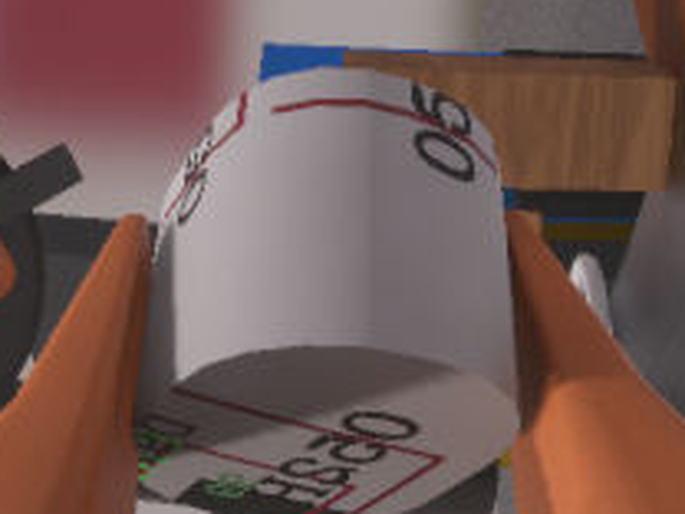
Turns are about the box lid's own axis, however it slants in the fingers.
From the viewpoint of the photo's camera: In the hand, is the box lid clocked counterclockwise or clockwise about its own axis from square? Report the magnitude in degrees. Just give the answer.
clockwise, 25.8°
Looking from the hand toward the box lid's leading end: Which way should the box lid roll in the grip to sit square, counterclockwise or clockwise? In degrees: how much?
counterclockwise, 25.8°
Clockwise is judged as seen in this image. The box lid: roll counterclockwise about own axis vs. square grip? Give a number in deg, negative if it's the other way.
-25.8
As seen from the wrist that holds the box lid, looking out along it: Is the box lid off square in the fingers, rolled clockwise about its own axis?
yes
